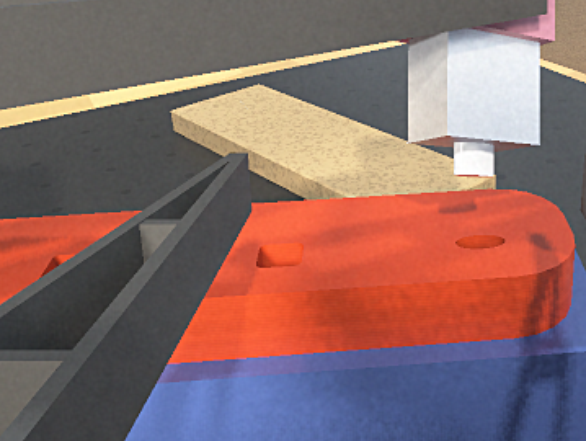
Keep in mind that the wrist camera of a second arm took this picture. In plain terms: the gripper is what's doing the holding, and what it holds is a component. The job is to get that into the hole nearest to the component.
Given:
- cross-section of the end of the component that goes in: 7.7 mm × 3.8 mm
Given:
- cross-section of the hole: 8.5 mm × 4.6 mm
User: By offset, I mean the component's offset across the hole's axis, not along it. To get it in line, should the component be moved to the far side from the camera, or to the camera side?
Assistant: To the camera side, 1 mm.
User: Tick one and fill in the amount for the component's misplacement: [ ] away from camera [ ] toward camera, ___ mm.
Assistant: Away from camera, 1 mm
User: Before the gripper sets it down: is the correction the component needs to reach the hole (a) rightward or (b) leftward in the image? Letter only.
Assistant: a
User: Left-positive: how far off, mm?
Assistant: 1 mm
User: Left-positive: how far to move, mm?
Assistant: -1 mm
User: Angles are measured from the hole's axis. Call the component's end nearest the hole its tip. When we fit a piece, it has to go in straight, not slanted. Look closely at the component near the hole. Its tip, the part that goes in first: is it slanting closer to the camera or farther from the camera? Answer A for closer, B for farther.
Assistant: A
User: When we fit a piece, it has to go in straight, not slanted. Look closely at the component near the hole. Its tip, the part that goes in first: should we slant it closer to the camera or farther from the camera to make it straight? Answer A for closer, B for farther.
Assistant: B
